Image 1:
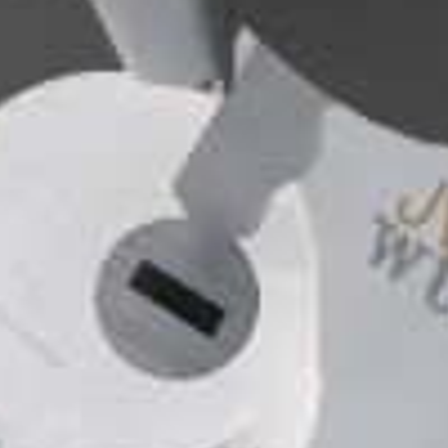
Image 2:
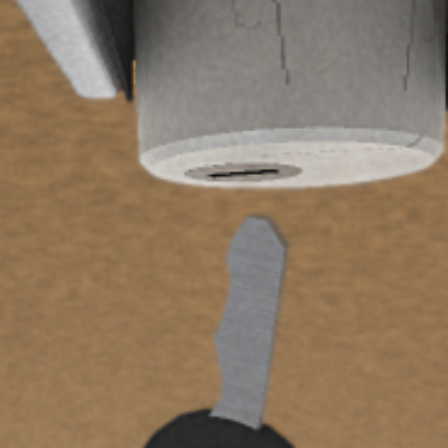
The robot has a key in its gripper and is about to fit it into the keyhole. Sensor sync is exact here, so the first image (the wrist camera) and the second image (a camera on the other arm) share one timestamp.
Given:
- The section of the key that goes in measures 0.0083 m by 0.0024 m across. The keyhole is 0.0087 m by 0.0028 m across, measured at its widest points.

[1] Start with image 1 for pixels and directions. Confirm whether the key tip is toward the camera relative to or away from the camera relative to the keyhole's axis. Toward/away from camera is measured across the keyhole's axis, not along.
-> away
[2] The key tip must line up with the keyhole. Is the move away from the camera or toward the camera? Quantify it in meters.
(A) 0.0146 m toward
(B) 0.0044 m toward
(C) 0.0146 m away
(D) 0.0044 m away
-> B
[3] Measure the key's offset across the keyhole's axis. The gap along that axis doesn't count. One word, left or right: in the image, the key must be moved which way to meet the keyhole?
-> left
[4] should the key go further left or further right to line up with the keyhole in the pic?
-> further left
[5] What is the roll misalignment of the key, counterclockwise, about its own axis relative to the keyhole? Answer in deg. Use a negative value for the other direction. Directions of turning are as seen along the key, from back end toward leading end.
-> 2
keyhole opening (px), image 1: (177, 298)
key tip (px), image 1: (210, 220)
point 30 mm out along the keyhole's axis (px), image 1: (139, 173)
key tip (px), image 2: (260, 217)
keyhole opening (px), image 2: (243, 172)
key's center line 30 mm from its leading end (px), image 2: (232, 429)
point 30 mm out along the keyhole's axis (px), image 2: (249, 421)
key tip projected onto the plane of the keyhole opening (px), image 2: (259, 179)
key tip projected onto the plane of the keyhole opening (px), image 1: (214, 238)
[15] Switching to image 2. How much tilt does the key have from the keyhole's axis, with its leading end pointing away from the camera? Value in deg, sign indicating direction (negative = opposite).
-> -18
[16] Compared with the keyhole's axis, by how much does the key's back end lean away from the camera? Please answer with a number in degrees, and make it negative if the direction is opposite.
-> 18
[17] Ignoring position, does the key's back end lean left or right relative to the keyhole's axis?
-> left
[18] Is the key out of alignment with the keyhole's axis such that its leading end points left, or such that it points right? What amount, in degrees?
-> right, 9°
